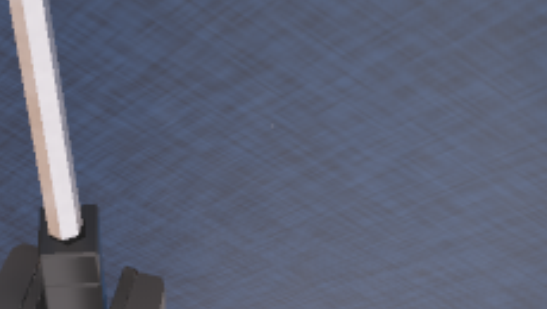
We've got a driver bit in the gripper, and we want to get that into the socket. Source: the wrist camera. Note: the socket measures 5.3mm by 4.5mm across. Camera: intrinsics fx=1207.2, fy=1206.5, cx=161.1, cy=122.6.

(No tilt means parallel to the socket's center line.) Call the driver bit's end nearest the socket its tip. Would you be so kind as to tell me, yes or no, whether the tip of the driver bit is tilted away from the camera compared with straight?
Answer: No

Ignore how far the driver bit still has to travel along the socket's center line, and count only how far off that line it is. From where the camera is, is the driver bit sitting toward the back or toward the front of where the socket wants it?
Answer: front

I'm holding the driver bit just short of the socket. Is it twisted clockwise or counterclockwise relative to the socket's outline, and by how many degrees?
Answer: Clockwise, 10.7 degrees.

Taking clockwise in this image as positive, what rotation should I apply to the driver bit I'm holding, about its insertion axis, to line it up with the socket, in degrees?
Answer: -10.7°

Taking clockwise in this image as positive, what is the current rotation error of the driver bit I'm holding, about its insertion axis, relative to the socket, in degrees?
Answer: +10.7°
